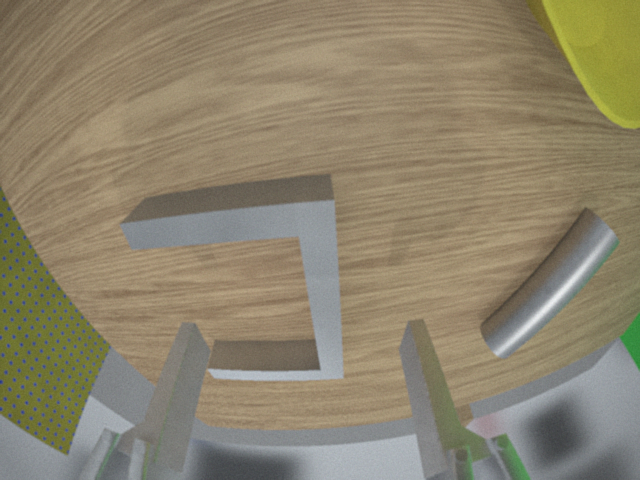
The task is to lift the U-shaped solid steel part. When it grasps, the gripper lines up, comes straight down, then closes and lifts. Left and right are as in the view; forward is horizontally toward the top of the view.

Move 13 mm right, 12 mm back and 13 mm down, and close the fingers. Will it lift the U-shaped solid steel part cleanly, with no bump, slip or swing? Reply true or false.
false
